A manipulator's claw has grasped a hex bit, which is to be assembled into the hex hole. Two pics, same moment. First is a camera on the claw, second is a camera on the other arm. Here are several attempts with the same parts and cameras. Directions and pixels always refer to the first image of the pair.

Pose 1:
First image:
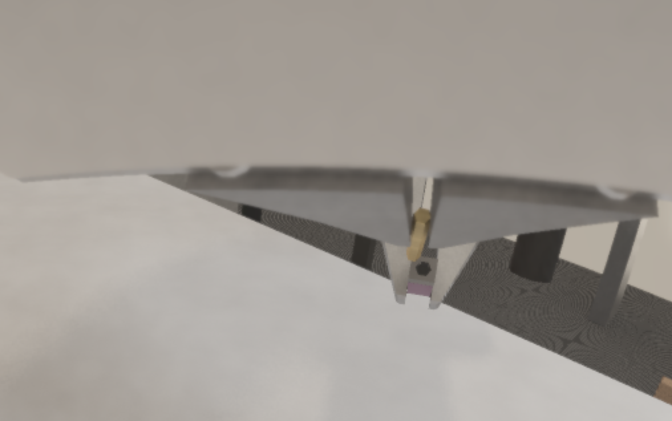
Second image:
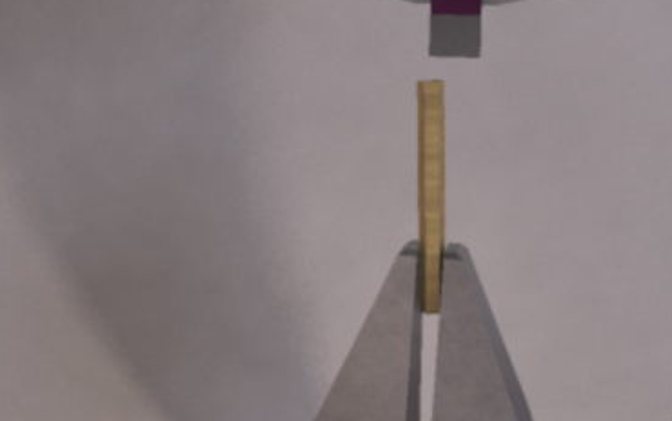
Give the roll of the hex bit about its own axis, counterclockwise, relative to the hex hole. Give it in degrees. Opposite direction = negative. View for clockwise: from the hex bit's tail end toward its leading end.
-5.0
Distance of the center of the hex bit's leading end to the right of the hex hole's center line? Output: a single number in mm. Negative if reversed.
-3
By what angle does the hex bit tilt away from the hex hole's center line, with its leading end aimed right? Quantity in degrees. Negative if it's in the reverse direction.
-2.0
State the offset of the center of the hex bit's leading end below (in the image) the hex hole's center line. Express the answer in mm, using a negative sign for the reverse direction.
-3
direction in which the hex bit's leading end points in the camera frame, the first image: [-0.01, 0.15, 0.99]

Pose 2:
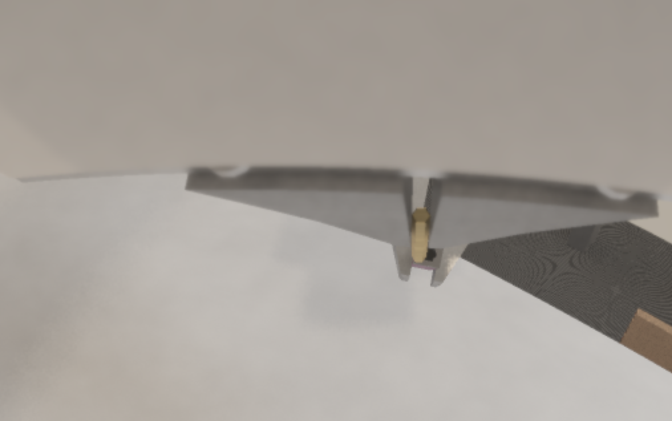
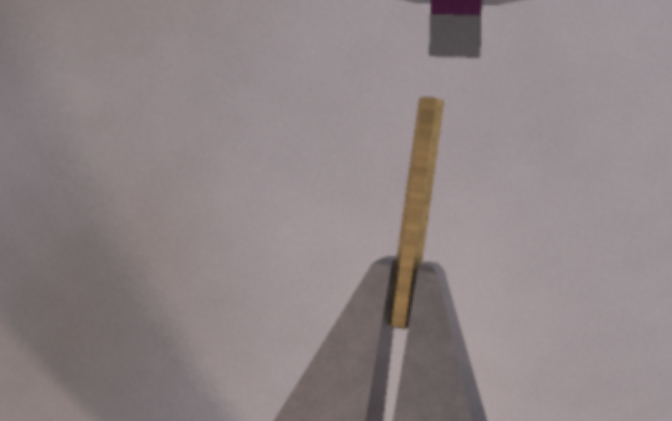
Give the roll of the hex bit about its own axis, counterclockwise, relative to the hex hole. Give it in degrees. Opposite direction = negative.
+7.6
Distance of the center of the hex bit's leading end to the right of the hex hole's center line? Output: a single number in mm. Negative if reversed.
-3
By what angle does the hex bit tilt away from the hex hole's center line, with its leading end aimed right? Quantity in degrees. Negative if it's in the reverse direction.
+3.8
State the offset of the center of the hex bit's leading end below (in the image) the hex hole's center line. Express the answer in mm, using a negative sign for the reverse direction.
+1
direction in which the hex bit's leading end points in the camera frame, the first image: [0.04, 0.16, 0.99]

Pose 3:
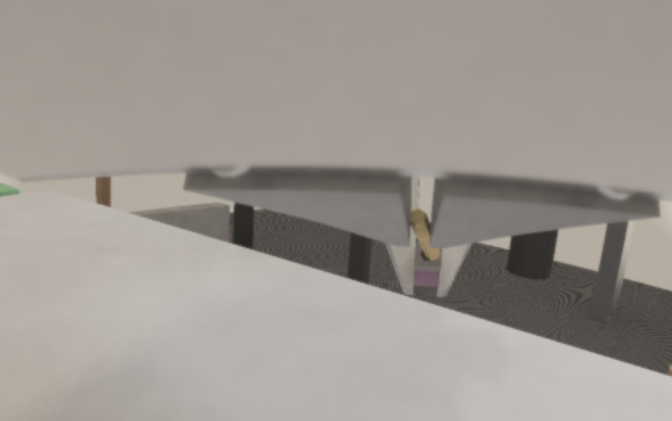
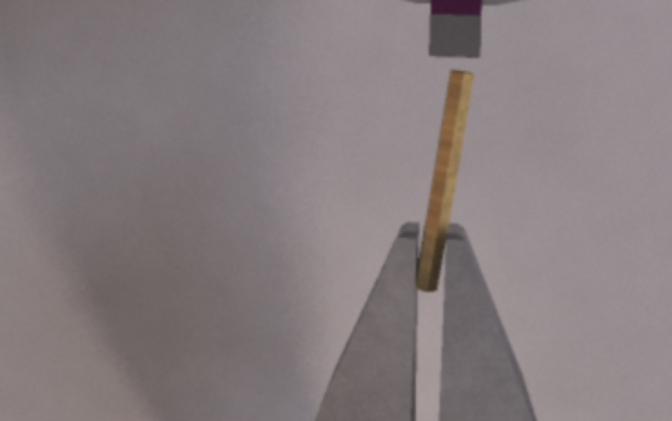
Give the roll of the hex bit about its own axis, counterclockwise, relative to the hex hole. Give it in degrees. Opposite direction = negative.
+22.5
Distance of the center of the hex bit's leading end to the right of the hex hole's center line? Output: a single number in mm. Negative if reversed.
+1
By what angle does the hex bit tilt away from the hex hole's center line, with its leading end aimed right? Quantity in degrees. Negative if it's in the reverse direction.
+7.1
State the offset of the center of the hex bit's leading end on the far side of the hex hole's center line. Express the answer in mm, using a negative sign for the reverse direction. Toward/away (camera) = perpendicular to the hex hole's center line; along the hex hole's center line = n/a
0
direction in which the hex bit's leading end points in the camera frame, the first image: [0.17, 0.13, 0.98]

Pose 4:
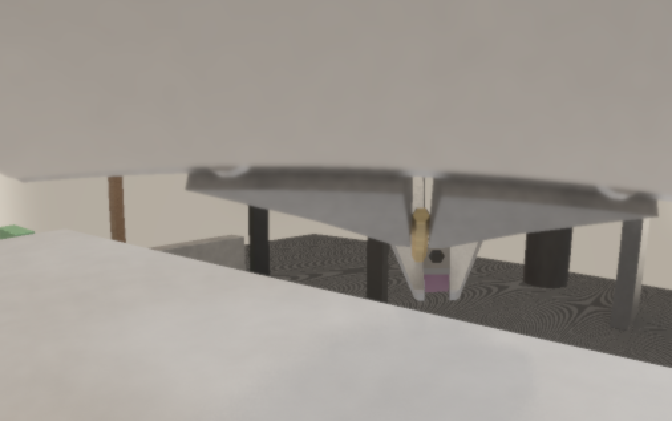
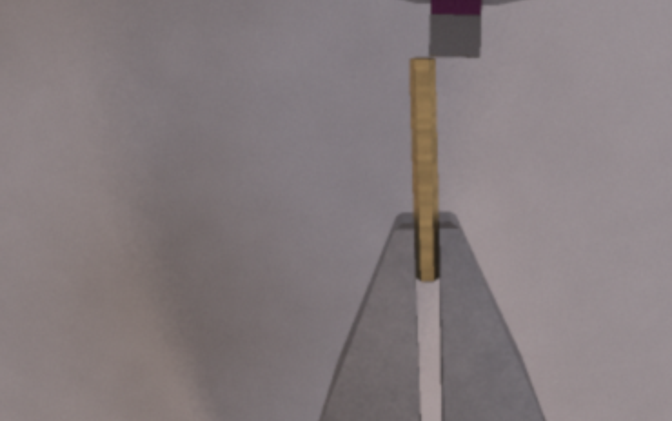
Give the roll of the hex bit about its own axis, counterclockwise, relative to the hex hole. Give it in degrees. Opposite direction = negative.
-1.0
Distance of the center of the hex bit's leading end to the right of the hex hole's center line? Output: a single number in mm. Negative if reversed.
-4
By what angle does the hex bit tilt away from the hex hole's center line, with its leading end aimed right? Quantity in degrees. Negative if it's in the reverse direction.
-2.6
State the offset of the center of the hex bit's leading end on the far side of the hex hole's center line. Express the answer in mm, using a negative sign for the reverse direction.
0
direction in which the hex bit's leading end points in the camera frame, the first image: [0.04, 0.16, 0.99]
